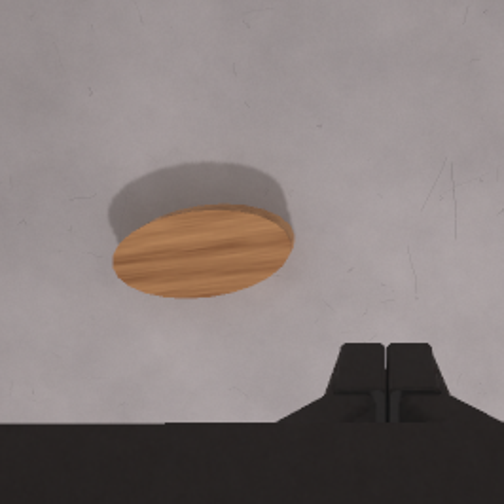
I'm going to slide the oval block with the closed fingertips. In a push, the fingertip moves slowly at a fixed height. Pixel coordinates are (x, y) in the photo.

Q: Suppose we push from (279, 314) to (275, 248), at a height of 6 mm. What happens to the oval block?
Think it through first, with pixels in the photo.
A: In the photo, it goes mostly up.
The center of mass is at (205, 250).
The push's line passes right of the center of mass.
Pushing up, right of the center of mass, turns it counterclockwise.
Answer: It slides, and turns counterclockwise by about 30° (seen from above).
